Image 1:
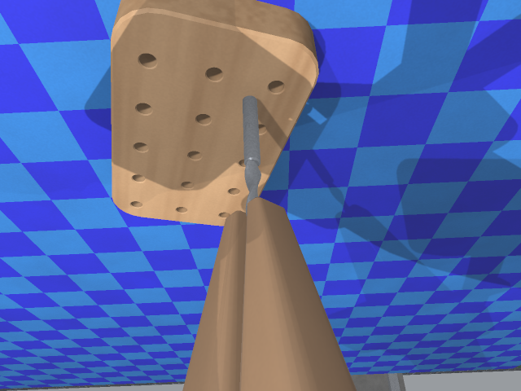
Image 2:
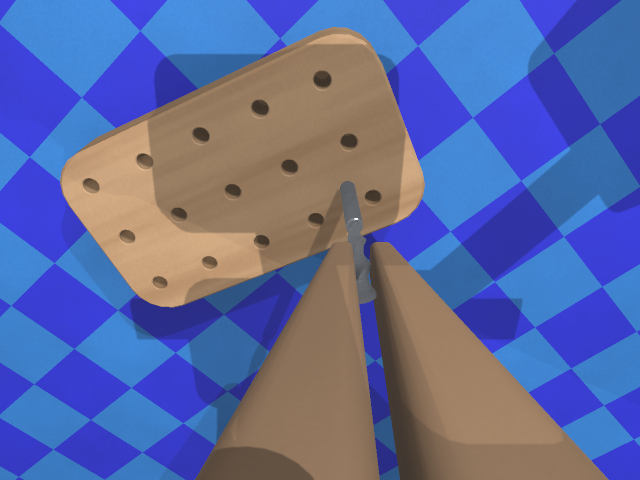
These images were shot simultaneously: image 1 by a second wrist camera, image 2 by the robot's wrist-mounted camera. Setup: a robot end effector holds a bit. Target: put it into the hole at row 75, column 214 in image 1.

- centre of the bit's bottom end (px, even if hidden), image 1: (249, 100)
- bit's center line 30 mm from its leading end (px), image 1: (253, 183)
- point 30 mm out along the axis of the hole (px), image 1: (210, 160)
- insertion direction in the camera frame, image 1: [-0.03, -0.83, 0.56]
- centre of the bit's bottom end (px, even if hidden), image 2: (347, 187)
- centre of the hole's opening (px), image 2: (348, 142)
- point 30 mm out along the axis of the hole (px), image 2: (355, 186)
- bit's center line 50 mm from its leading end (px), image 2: (365, 289)
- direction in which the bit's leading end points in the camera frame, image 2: [-0.02, -0.48, 0.88]
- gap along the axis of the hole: 1.5 mm
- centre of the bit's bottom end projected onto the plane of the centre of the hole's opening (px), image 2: (347, 185)
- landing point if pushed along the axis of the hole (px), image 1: (249, 96)
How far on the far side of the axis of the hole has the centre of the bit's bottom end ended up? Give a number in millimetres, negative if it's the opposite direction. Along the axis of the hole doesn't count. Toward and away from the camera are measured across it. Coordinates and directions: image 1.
7.5
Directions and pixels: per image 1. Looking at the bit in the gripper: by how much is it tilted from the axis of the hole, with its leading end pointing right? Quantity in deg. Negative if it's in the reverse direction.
-1
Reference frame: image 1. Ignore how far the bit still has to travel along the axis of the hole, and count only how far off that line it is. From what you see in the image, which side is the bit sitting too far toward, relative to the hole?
The right
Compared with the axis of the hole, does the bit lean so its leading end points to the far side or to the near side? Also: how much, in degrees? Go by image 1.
far side, 1°
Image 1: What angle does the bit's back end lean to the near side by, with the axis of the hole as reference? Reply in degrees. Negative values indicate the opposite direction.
1
